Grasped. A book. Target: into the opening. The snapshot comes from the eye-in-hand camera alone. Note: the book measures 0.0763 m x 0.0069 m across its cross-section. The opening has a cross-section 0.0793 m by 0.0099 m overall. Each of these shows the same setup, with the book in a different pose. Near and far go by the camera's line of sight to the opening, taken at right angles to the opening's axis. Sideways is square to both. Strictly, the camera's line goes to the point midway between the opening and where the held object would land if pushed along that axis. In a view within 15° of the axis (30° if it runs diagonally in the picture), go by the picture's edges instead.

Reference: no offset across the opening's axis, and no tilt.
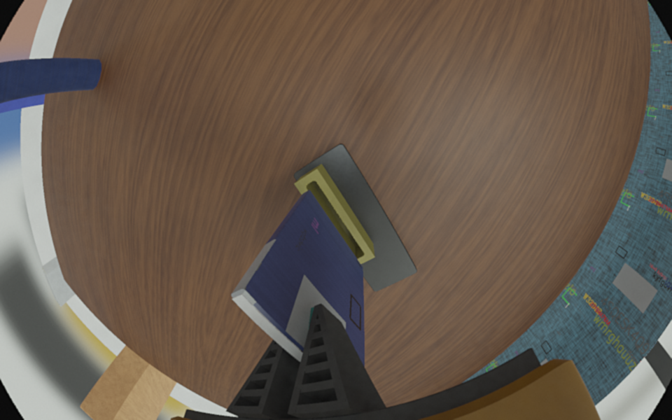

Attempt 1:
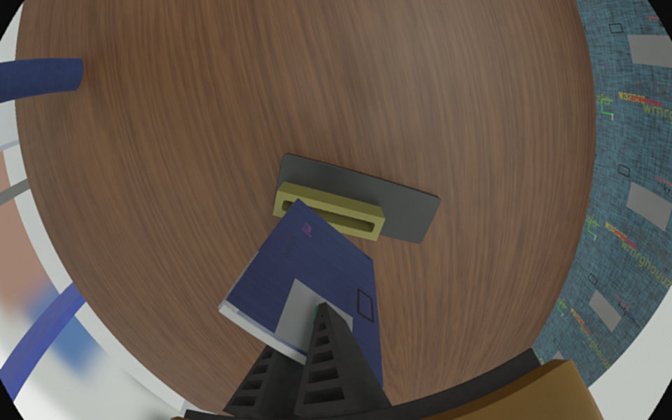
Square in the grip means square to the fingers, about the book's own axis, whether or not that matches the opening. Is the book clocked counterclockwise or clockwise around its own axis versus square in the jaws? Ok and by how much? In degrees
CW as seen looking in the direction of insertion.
counterclockwise, 16°
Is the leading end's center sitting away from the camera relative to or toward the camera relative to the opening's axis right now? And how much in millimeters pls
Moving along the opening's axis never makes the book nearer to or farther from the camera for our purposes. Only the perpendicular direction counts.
away, 3.2 mm
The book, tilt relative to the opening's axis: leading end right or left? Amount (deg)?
right, 4°
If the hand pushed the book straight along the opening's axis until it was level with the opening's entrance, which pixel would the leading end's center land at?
[335, 221]
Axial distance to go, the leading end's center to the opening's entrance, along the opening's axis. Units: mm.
19.8 mm

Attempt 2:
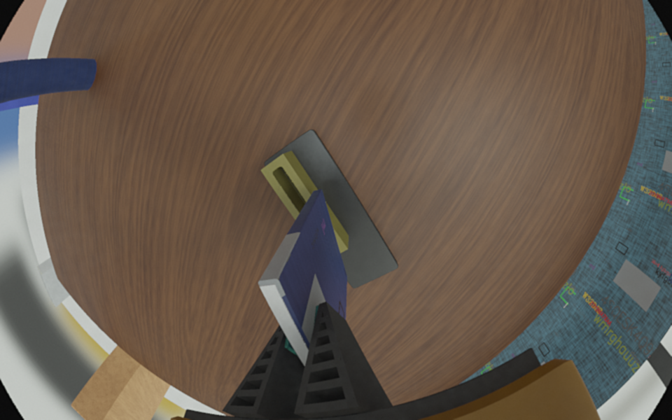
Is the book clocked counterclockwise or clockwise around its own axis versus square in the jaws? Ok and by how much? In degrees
clockwise, 18°
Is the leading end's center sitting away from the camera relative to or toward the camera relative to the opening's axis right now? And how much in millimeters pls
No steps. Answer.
away, 8.6 mm
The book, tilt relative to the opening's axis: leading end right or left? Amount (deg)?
0°
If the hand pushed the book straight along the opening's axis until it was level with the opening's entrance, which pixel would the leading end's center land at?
[332, 231]
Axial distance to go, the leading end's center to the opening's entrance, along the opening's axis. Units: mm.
9.6 mm

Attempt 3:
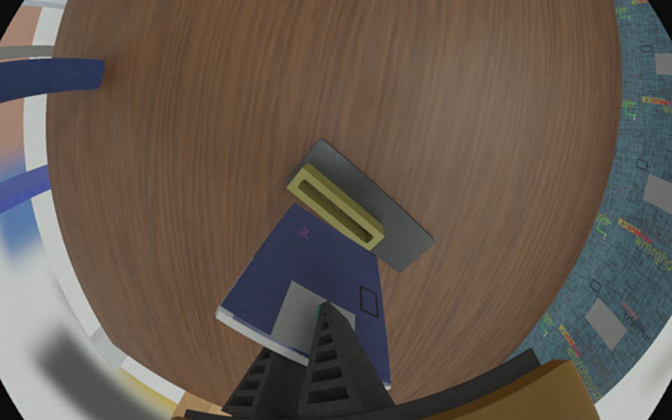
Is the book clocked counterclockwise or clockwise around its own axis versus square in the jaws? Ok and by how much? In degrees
counterclockwise, 24°
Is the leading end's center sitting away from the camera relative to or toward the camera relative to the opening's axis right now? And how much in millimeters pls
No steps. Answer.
away, 6.1 mm
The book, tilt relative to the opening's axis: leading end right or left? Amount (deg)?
0°
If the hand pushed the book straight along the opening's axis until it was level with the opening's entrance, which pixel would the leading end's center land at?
[337, 219]
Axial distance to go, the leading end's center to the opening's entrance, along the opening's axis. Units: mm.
25.4 mm

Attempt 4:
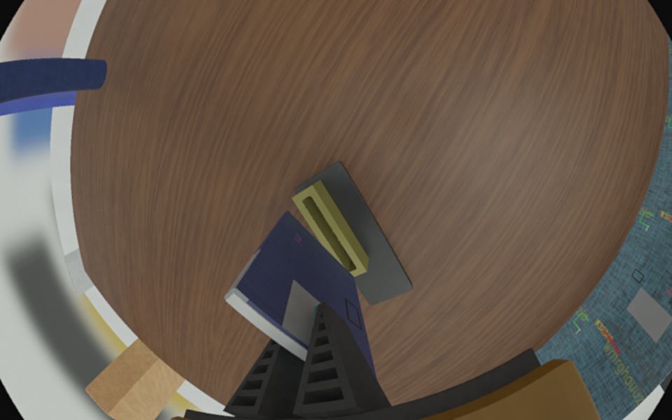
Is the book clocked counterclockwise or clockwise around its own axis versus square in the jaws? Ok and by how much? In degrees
counterclockwise, 10°
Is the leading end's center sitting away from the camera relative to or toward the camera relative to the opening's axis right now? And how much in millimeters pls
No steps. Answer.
0.0 mm
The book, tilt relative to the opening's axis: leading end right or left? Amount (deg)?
left, 10°
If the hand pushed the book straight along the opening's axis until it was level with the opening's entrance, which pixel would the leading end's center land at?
[327, 234]
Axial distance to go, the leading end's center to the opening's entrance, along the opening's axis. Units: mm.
26.4 mm

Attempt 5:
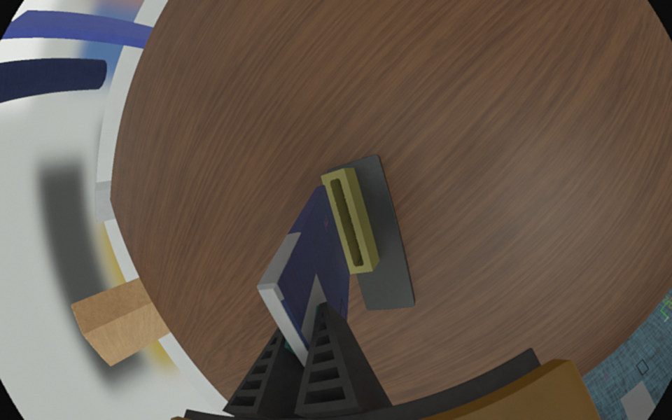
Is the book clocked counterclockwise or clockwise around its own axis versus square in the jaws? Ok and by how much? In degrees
clockwise, 18°
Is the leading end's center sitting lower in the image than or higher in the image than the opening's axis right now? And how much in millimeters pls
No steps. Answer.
lower, 0.6 mm
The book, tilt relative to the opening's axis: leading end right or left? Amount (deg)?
left, 19°
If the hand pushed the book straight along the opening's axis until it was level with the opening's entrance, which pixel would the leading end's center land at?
[347, 224]
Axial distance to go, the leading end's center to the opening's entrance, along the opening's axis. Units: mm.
26.5 mm

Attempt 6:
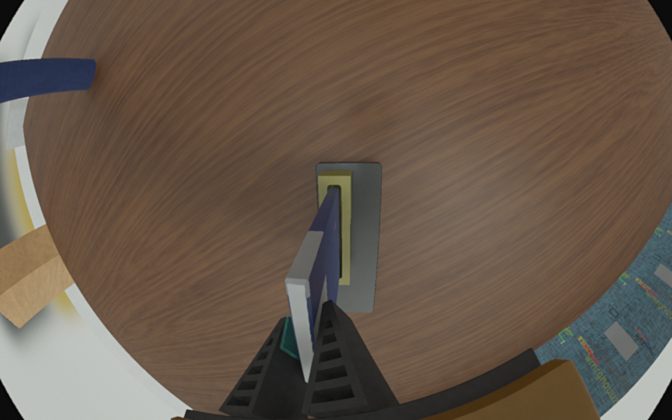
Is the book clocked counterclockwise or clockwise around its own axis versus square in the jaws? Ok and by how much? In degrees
clockwise, 31°
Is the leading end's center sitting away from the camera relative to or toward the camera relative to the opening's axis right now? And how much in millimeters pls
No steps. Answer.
away, 0.5 mm
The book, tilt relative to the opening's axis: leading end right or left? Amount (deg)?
0°
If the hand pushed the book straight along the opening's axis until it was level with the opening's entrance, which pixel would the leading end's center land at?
[334, 236]
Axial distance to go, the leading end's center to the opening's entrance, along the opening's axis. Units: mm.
0.2 mm
